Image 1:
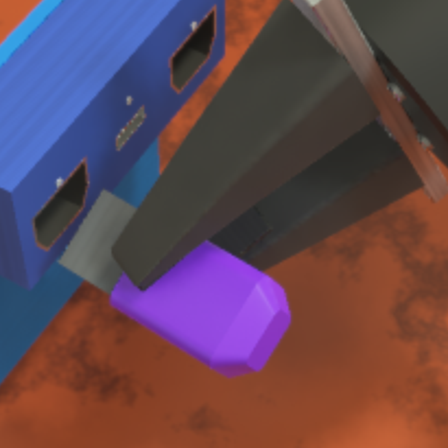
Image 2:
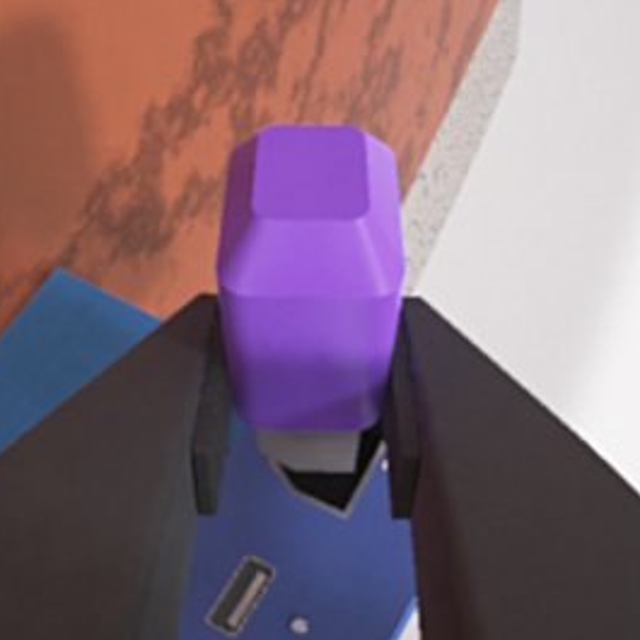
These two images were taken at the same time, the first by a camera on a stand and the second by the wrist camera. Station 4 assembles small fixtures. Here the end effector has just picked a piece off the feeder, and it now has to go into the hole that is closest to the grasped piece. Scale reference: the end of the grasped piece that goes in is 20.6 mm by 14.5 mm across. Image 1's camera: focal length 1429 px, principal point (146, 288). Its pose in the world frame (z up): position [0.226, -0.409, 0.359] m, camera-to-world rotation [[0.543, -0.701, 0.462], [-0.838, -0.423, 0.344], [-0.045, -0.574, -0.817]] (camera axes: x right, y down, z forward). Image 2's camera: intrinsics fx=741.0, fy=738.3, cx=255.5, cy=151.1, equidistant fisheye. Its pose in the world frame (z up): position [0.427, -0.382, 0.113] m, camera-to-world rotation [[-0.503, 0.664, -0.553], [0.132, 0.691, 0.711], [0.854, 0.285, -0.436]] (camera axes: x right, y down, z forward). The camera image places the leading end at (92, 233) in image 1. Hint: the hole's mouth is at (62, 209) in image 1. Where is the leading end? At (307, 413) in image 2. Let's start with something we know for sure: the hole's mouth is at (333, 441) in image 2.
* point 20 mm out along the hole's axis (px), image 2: (327, 392)
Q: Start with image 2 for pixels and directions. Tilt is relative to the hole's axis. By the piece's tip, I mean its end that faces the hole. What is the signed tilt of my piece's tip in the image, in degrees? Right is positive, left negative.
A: -5.5°
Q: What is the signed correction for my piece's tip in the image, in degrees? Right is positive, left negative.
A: 5.5°
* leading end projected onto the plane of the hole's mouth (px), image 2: (310, 432)
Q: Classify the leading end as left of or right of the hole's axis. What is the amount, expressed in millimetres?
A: left, 4 mm
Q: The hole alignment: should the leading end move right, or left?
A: right
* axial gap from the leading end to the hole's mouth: 8 mm
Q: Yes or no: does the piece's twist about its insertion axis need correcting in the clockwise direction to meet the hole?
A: Yes
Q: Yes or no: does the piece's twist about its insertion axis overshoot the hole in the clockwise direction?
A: No
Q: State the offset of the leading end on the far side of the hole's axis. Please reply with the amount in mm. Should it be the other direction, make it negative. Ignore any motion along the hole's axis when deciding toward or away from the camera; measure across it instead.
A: +2
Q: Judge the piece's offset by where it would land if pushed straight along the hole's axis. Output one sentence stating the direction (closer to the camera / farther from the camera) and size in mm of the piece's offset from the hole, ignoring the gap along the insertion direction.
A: The piece is 2 mm farther from the camera.
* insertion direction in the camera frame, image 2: [0.13, 0.69, 0.71]
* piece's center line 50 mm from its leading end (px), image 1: (257, 333)
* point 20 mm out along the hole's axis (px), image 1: (131, 243)
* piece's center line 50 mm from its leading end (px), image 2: (311, 191)
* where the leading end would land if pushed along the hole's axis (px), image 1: (64, 219)
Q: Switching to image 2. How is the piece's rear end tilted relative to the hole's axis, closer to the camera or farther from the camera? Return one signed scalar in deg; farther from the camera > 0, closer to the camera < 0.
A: +3.8
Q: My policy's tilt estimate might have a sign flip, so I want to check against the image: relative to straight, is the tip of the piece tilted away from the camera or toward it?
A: The tip is tilted toward the camera.
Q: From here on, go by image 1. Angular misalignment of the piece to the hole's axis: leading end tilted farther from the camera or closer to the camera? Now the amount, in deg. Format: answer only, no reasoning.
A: farther, 5.1 degrees
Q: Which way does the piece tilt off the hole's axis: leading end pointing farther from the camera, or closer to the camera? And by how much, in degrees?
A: farther, 5.1 degrees
